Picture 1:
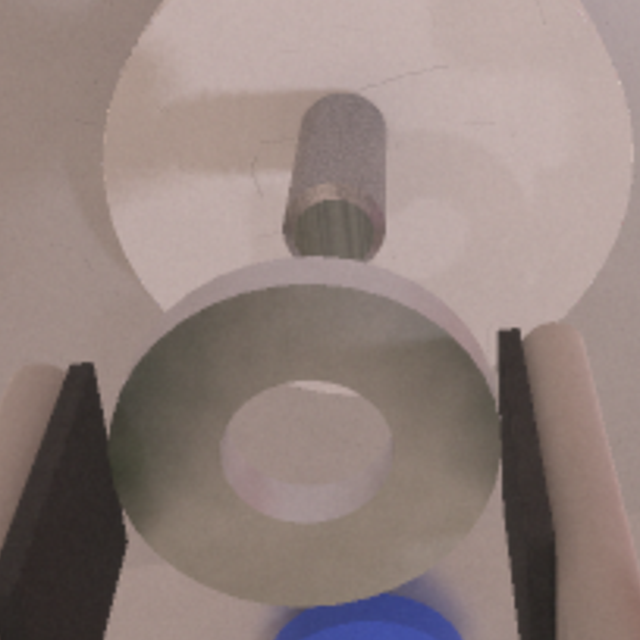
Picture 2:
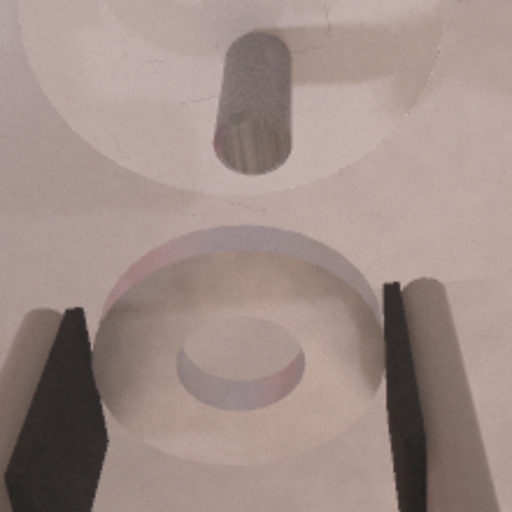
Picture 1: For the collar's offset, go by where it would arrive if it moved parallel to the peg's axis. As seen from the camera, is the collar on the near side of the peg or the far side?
near
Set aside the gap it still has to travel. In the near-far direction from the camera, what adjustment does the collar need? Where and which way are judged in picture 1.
Move it farther from the camera.
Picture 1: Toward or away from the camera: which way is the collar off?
Toward the camera
